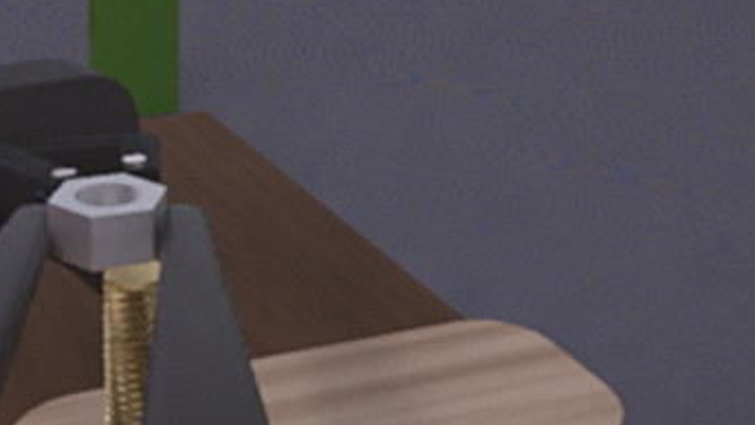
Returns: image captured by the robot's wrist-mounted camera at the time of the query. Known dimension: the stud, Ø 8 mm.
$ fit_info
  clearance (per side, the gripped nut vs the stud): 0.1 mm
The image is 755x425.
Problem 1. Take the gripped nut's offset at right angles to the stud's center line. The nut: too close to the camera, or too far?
Too far

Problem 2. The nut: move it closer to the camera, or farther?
Closer

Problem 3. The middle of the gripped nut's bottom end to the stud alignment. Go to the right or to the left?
right

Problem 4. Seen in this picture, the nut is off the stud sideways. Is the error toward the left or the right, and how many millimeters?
Toward the left, 3.3 mm

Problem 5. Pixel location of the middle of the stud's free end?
[135, 271]

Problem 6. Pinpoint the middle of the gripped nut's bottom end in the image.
[108, 247]

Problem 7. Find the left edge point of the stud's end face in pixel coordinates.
[104, 272]

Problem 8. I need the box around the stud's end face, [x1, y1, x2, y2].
[104, 257, 167, 286]

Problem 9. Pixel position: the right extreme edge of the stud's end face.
[167, 270]

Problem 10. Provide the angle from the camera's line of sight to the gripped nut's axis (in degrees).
67 deg

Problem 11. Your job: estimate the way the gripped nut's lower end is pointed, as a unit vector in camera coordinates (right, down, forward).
[0.00, 0.99, 0.15]

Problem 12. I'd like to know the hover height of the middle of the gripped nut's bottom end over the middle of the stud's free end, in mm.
2.7 mm

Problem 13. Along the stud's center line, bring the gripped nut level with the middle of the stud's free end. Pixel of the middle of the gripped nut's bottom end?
[109, 268]

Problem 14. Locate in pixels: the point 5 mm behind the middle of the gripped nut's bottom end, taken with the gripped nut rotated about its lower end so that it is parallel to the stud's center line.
[108, 209]
